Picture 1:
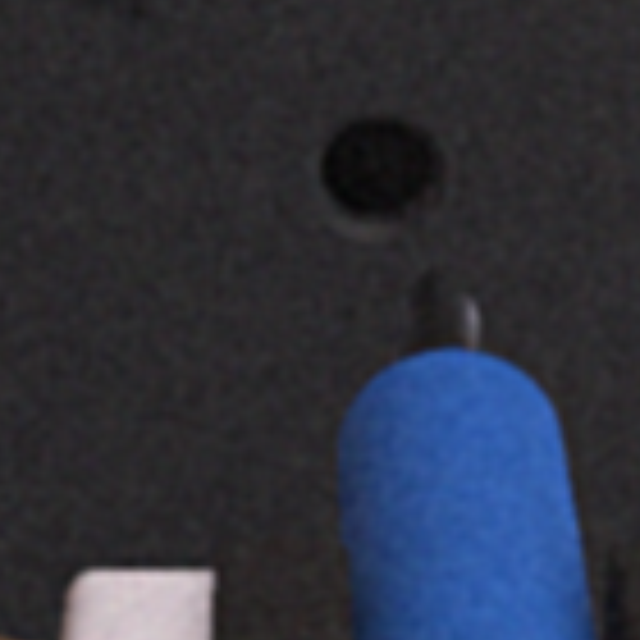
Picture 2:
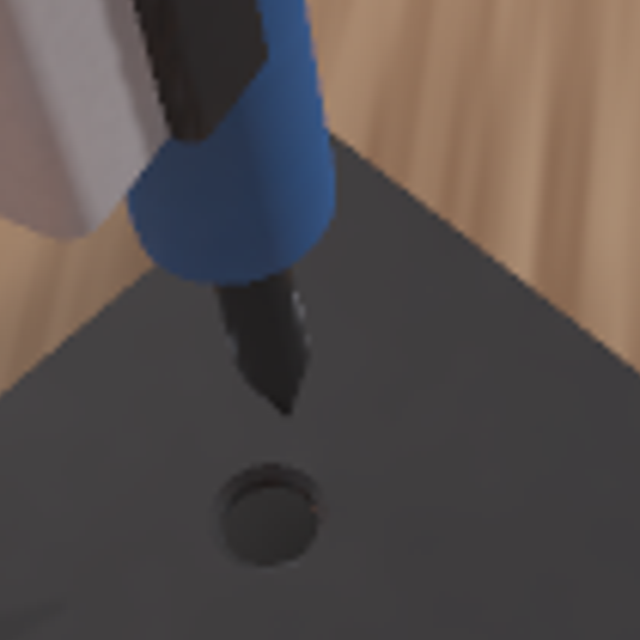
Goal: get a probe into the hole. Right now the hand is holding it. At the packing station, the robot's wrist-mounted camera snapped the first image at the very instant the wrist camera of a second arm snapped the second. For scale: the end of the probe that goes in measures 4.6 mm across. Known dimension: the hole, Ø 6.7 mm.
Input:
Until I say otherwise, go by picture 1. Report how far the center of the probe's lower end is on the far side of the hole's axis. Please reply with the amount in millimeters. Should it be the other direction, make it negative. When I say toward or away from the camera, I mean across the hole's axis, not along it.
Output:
1.2
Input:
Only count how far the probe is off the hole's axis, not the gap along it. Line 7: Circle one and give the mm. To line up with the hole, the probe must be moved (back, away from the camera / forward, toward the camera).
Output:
Forward, toward the camera, 1.2 mm
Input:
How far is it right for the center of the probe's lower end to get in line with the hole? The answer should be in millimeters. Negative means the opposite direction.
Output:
-2.4
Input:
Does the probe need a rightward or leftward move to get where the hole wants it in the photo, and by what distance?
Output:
Leftward, 2.4 mm
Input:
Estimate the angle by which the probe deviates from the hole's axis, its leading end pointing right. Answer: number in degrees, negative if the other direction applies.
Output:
0.4
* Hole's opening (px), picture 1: (376, 177)
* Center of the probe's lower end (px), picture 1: (430, 274)
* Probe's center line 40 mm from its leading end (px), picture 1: (467, 618)
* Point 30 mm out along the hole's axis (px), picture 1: (400, 421)
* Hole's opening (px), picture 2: (269, 517)
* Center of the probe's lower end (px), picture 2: (286, 412)
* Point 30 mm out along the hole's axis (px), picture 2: (224, 273)
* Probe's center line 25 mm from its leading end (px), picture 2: (227, 175)
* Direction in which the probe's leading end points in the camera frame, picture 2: [0.01, 0.43, 0.90]
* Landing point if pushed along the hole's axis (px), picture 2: (298, 493)
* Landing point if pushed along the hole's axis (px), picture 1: (419, 191)
